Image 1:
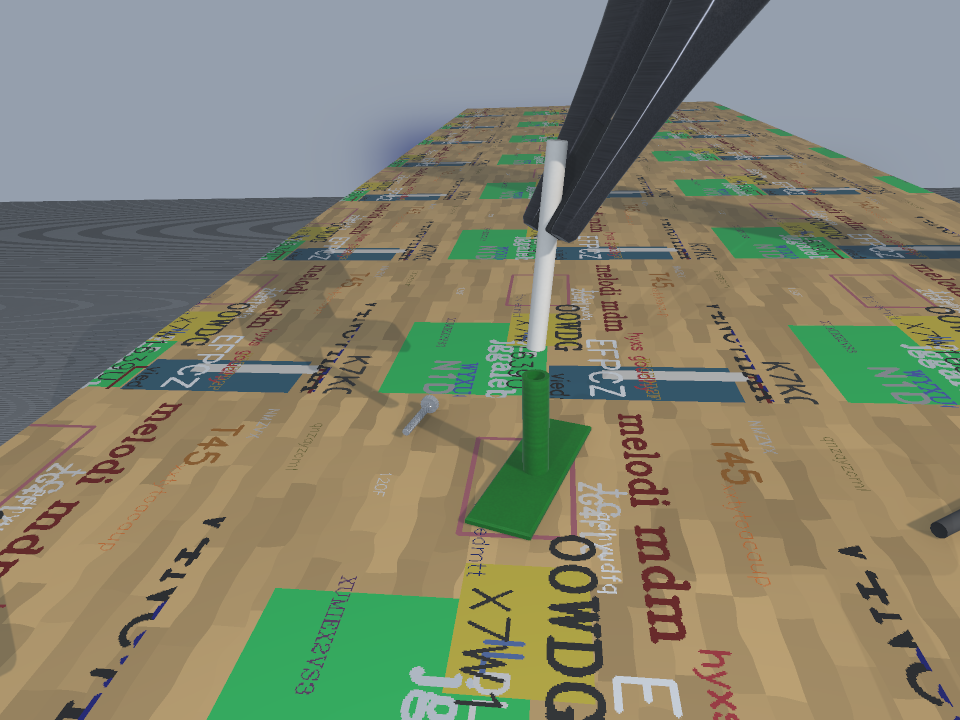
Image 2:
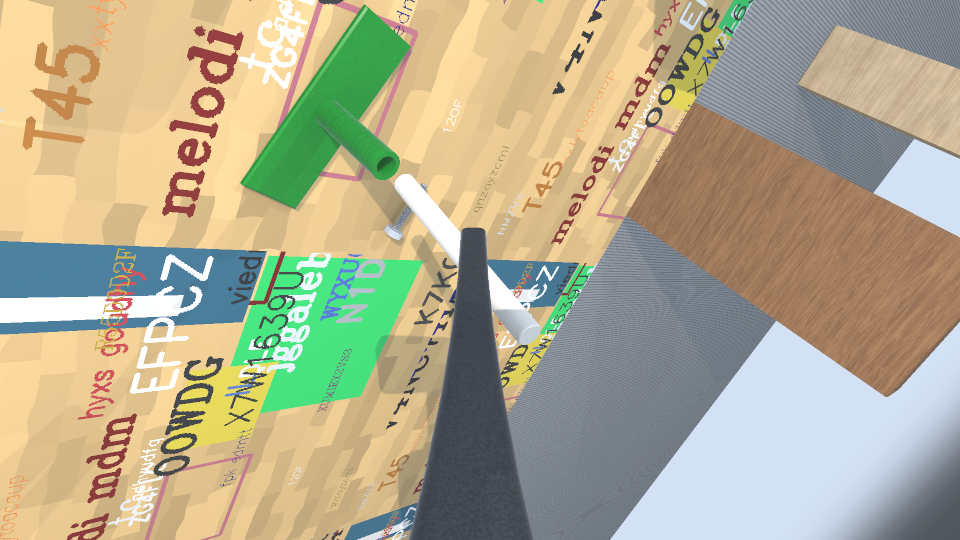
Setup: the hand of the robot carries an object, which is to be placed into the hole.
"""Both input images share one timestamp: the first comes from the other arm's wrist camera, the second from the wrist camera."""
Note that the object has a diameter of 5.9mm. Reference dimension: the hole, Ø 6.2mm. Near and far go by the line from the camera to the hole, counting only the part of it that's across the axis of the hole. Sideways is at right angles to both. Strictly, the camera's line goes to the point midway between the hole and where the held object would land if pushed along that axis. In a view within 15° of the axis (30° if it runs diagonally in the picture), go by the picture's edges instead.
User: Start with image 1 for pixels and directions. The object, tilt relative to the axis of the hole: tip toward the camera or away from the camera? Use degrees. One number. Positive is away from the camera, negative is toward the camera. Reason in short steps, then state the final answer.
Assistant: If it were straight, the object would be seen about 65° from end-on
It's seen about 68° from end-on
Its back end leans 68 - 65 = 3° away from the camera, so its tip points toward the camera
Answer: -3
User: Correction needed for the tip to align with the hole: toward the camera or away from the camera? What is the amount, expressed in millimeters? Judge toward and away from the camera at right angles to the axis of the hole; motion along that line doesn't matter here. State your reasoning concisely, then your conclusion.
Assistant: Image 1: tip at (535, 348), hole at (535, 375)
Image 2: tip at (403, 182), hole at (386, 166)
Let g be the gap along the axis, d the offset away from image 1's camera, and s the offset to the right in image 1
s ≈ 0.0 mm
In image 1 it looks 8.4 mm out along the axis: 0.89 g + 0.46 d = 8.4
In image 2 it looks 0.1 mm across the axis (down is positive): 0.88 d + 0.47 s = 0.1
Solving: g = 9.4 mm, d = 0.1 mm
Answer: Toward, 0.1 mm
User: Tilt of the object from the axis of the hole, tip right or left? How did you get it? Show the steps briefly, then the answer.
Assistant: Tip at (535, 348)
50 mm back along its center line: (552, 185)
If it were straight, that would be at (535, 186)
The difference has a component of 17.4 px right
At about 3.57 px/mm, that's 17.4 / 3.57 = 4.9 mm
Its back end leans asin(4.9 / 50) = 6° that way, so its tip points left
Answer: Left
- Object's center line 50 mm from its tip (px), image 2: (499, 299)
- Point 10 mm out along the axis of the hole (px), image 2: (405, 183)
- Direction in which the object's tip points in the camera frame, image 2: [-0.51, -0.61, 0.61]
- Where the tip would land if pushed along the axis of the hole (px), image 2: (386, 166)
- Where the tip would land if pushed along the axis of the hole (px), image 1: (535, 375)
